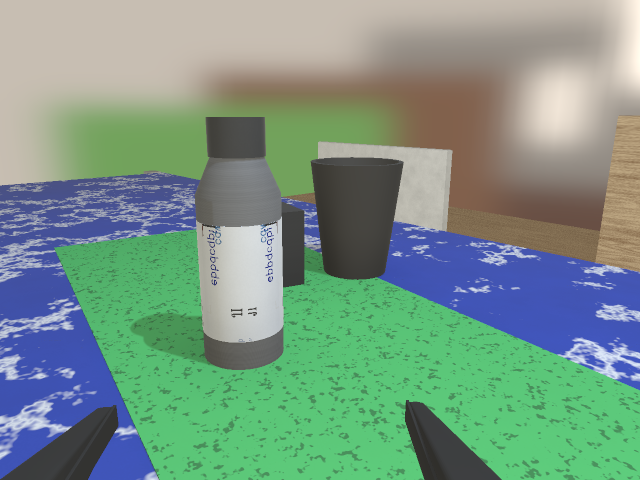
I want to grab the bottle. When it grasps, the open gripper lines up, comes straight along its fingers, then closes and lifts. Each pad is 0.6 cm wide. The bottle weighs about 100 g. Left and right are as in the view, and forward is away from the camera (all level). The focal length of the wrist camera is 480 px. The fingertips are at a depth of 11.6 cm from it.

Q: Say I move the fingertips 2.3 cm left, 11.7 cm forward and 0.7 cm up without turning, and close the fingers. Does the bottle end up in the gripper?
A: No
